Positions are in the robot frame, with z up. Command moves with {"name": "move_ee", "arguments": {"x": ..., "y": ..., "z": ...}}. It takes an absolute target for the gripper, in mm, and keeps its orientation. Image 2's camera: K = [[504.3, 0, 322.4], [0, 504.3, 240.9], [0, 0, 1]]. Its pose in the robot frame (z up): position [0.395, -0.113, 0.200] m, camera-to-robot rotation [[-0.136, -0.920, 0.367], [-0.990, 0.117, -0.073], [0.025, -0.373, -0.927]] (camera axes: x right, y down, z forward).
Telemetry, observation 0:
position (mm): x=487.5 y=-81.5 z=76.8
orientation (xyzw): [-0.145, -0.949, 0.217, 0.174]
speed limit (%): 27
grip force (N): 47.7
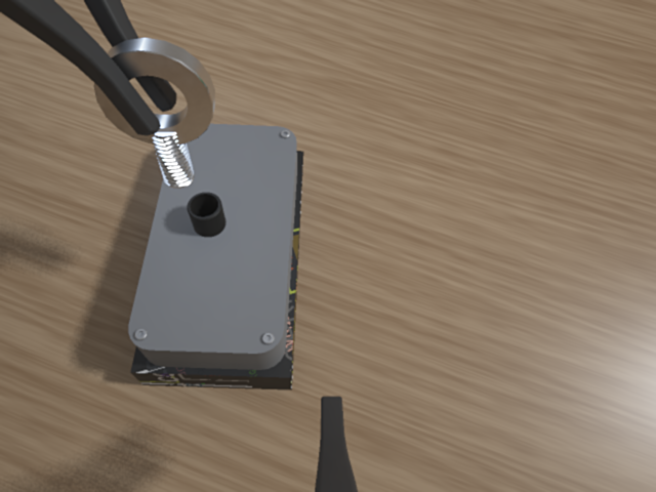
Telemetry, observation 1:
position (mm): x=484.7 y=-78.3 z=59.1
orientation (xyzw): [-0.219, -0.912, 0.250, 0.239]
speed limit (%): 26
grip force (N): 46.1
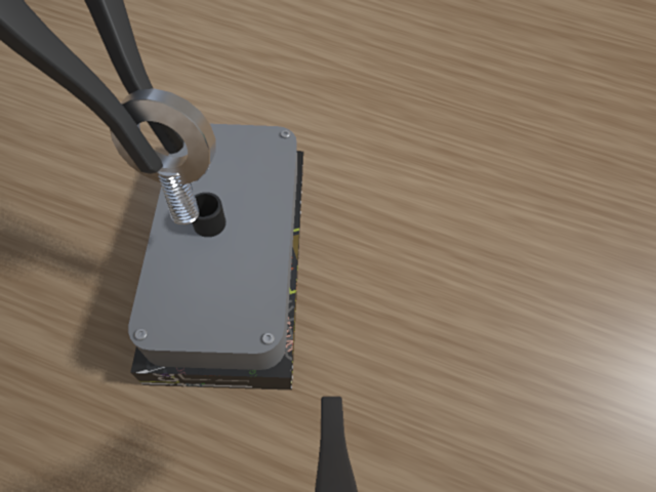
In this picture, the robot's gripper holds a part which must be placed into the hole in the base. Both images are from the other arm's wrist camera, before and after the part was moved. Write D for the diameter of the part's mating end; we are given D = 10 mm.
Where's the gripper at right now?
x=484.7 y=-78.3 z=59.1
